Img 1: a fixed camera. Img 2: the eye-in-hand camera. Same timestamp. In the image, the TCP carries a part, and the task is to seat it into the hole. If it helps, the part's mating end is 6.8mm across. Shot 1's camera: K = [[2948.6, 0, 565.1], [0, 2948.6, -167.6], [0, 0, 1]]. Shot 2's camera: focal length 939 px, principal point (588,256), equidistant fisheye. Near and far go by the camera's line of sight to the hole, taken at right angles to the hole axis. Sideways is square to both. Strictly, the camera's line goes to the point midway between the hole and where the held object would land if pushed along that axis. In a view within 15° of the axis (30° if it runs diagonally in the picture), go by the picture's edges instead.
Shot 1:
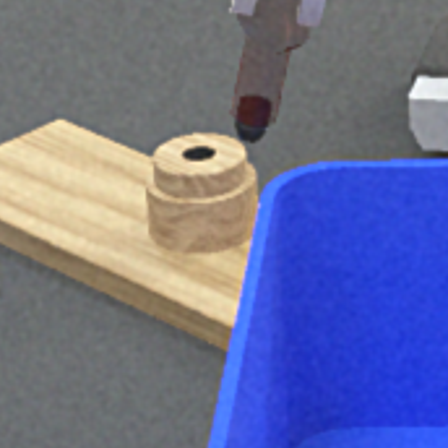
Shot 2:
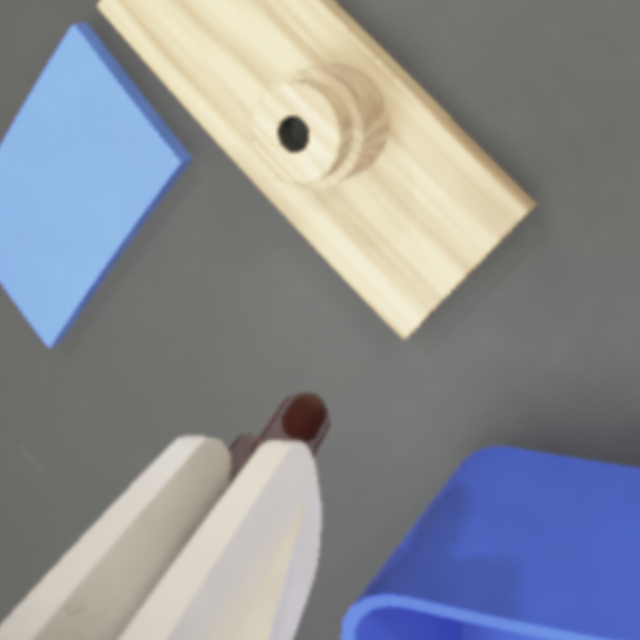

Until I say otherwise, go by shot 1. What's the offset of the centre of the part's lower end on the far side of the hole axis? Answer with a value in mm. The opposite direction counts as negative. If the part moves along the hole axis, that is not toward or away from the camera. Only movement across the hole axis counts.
-45
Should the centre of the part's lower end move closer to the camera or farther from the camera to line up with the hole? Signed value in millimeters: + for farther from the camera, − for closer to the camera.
+45
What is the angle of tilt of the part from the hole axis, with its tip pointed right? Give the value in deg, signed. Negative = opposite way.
-13
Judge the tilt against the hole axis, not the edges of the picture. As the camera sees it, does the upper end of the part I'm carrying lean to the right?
Yes
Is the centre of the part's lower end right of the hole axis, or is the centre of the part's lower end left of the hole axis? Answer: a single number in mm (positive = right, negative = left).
+11
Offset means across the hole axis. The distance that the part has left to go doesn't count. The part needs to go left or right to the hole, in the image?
Left
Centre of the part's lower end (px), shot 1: (248,137)
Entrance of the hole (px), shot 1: (199,153)
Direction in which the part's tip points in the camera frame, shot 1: [-0.22, 0.91, 0.34]
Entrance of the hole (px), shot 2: (293,134)
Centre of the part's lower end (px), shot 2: (312,404)
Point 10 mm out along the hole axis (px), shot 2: (266,142)
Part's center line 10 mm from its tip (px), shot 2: (296,430)
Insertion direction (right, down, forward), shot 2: [0.23, -0.27, 0.93]
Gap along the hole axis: 25 mm
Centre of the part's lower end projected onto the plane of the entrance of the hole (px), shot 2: (372,353)
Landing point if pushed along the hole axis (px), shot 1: (255,246)
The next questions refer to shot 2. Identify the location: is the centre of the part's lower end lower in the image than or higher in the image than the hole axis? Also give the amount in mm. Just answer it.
46 mm lower
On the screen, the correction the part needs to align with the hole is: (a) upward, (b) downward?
(a) upward
